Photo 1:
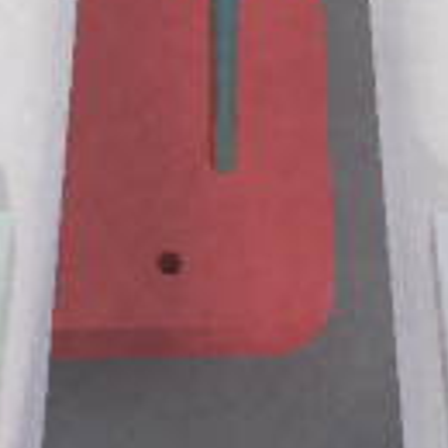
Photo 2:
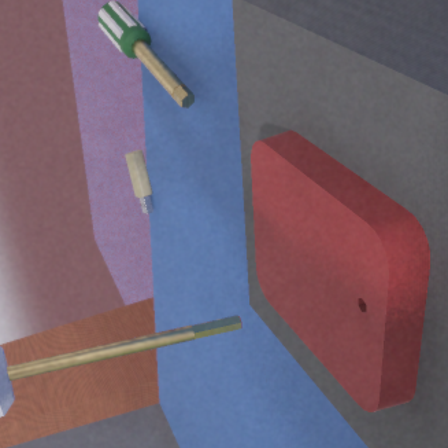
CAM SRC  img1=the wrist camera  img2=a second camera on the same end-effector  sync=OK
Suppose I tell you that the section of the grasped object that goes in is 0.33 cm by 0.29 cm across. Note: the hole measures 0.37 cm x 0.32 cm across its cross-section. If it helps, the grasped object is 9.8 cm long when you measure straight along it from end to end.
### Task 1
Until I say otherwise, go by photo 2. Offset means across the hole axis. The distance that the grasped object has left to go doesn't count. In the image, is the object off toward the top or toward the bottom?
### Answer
Top
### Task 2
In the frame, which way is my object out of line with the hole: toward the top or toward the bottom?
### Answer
top
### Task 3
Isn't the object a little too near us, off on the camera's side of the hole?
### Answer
Yes
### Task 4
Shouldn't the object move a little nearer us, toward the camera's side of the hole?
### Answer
No
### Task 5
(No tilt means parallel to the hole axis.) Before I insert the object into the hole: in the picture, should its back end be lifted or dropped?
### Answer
Dropped
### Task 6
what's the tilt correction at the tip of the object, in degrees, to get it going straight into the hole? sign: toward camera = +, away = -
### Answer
-2°
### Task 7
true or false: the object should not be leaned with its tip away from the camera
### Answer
false
